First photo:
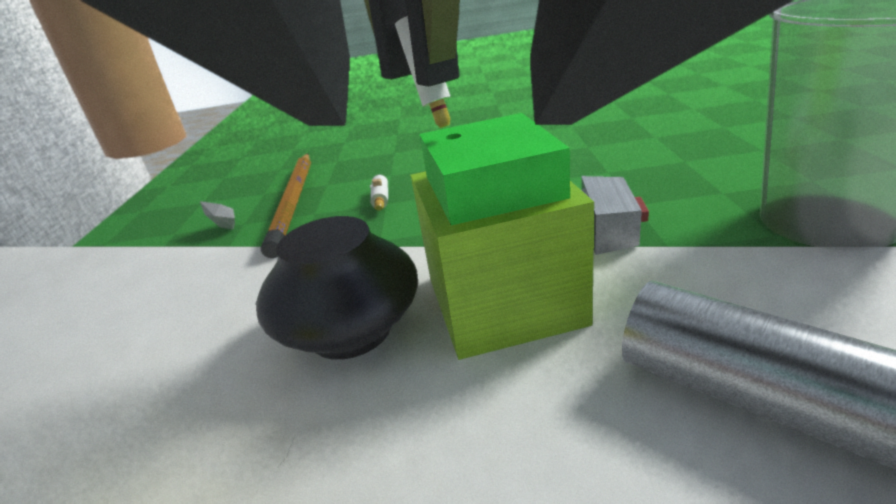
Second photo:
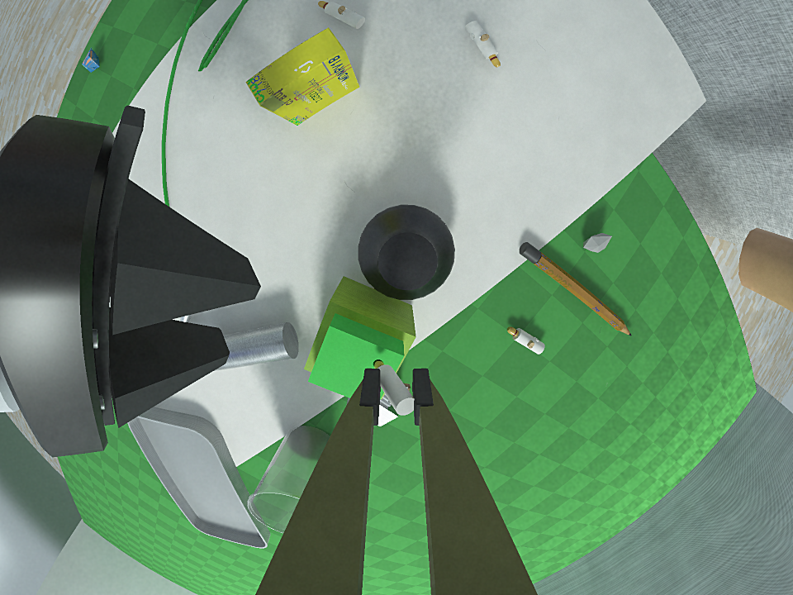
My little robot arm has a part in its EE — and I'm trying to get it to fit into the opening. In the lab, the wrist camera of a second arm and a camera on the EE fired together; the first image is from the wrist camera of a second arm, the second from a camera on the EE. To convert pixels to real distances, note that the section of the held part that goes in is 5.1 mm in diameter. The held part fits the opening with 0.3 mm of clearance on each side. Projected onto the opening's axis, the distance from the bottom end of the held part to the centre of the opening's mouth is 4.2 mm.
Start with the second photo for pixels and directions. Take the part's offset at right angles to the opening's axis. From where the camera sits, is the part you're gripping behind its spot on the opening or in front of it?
In front
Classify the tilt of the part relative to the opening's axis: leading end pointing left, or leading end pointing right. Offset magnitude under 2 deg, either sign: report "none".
Left
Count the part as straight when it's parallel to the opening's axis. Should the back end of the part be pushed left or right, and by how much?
Left, 23°
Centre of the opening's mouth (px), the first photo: (453, 136)
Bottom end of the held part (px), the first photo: (444, 126)
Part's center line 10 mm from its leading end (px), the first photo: (434, 97)
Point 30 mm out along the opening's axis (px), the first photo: (440, 42)
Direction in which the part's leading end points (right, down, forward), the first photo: [0.33, 0.93, 0.16]
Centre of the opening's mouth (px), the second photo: (378, 364)
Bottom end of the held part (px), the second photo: (377, 363)
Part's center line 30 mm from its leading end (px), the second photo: (401, 399)
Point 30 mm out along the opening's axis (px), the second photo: (375, 399)
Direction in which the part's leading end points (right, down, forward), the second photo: [-0.39, -0.36, 0.85]
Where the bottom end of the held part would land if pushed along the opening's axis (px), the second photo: (378, 359)
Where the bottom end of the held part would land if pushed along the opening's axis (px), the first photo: (446, 139)
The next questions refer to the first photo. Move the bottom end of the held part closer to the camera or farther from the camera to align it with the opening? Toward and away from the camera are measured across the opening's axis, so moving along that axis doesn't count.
Farther
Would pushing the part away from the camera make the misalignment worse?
No
